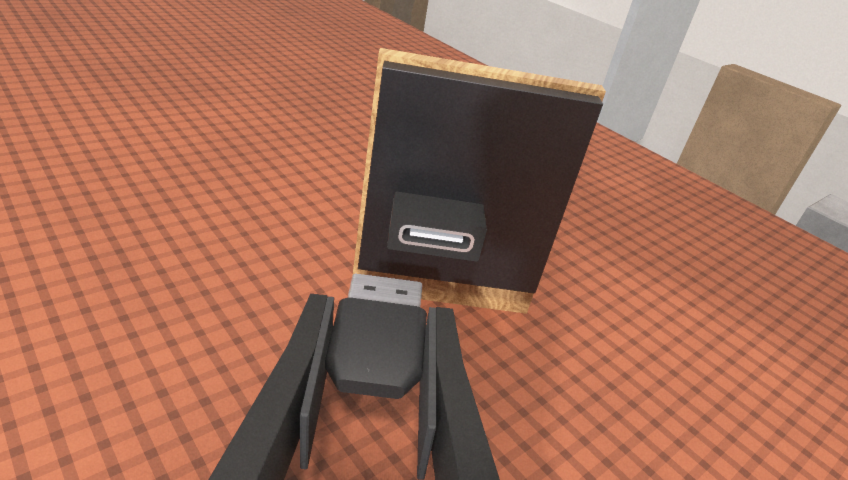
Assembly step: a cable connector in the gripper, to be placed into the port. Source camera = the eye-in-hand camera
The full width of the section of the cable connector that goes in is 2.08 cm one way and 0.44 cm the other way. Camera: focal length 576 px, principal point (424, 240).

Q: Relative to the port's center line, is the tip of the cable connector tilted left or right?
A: Right
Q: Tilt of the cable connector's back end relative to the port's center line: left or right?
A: Left
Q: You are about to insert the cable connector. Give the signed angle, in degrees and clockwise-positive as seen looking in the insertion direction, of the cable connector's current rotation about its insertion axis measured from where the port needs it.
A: -2°
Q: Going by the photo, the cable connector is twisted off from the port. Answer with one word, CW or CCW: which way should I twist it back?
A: CW
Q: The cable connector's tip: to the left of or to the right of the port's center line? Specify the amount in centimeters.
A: Left, 1.4 cm
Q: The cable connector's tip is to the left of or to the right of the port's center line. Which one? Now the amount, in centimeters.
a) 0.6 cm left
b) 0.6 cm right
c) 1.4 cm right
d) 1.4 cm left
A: d
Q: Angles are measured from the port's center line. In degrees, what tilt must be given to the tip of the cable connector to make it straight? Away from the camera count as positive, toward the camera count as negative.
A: +5°
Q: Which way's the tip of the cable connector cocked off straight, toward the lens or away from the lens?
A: Toward
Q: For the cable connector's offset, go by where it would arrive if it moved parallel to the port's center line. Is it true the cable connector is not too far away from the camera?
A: No
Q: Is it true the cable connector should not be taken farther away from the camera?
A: Yes
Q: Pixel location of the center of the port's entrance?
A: (436, 238)
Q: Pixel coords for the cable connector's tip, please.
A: (387, 282)
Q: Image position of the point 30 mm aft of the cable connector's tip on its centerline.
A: (374, 363)
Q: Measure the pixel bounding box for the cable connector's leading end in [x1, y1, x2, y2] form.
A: [352, 273, 422, 291]
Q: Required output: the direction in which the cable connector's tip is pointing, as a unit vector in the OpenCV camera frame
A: [0.06, -0.63, 0.77]
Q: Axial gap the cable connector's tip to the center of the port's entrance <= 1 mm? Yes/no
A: No
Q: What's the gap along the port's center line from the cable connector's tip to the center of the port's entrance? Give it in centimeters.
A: 1.6 cm
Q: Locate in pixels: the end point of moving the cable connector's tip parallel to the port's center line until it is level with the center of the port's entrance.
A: (390, 251)
